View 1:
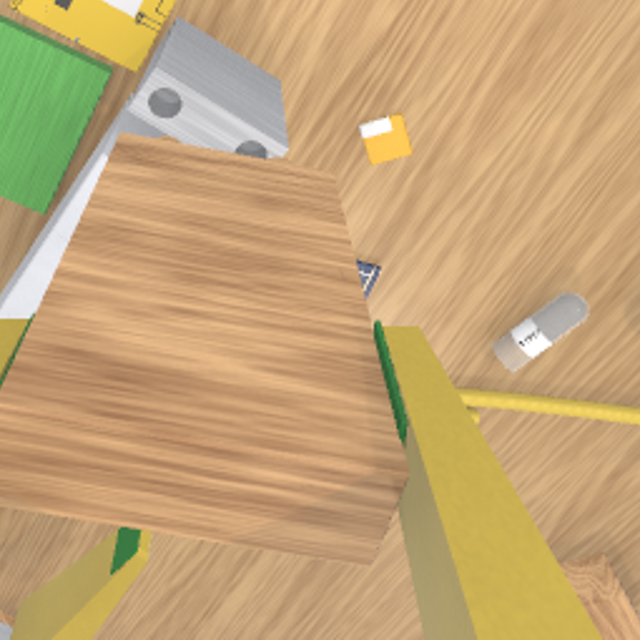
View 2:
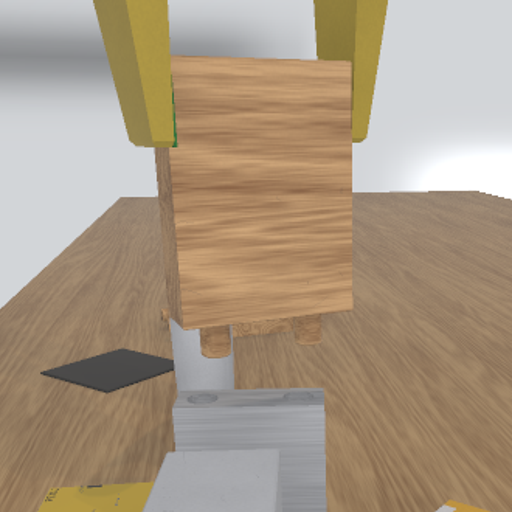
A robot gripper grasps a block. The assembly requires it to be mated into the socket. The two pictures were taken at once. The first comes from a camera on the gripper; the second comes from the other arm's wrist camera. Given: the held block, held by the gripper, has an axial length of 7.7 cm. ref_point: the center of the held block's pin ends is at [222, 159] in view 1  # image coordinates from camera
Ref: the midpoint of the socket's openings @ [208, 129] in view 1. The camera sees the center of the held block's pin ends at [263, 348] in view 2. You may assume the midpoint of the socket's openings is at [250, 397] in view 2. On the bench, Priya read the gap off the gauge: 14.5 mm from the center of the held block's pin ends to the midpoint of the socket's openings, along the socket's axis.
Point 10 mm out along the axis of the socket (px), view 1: [205, 147]
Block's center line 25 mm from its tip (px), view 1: [217, 222]
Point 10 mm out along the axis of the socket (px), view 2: [248, 365]
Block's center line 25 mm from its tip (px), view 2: [259, 262]
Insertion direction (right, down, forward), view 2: [0.00, 0.94, 0.33]
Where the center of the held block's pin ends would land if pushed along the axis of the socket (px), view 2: [265, 395]
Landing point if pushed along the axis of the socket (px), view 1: [225, 132]
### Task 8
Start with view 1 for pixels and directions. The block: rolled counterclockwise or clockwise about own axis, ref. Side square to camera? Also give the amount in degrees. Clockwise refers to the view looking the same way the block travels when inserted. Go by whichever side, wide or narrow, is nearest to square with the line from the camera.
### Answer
6° clockwise
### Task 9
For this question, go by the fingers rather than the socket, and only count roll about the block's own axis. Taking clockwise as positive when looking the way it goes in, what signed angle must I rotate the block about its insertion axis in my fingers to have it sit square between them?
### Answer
-11°
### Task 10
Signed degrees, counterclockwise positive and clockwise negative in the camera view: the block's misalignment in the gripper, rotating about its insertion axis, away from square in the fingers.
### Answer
-11°
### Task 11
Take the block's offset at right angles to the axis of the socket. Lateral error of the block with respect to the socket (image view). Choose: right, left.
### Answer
Right
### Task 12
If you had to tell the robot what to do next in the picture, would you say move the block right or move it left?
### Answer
I'd say move it left.
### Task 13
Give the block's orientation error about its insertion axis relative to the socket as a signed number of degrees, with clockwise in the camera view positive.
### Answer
-23°
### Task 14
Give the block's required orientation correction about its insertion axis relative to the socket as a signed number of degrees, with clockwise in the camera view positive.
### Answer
23°
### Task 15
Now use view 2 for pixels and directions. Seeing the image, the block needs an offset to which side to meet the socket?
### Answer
The left
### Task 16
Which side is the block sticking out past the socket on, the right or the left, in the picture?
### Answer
right
